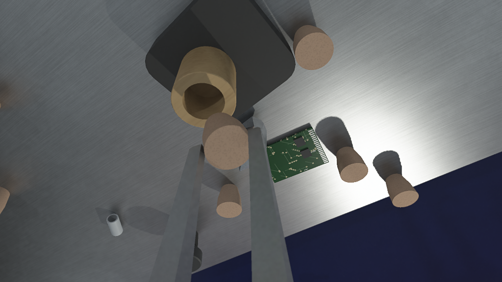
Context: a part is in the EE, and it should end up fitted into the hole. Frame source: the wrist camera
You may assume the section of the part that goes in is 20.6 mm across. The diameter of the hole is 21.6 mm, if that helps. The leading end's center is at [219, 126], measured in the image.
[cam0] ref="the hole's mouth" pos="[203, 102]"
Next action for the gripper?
Swing the part's back end 11.0° left and 13.4° away from the camera, pivoting on its leading end. Move the part 9 mm left and 7 mm towards the camera. Then slide it straight in.

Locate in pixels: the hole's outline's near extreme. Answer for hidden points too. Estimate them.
[205, 83]

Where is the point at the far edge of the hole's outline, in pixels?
[202, 119]

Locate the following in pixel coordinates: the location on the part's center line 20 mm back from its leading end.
[227, 144]

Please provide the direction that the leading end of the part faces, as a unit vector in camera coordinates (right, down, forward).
[-0.27, -0.44, 0.85]

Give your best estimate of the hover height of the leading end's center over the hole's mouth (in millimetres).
10 mm

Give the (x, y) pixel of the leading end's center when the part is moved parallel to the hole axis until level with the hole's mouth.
[220, 115]

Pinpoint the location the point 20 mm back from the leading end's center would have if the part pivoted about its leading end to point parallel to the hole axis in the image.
[218, 153]

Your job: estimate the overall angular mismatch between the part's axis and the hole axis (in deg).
17.2°
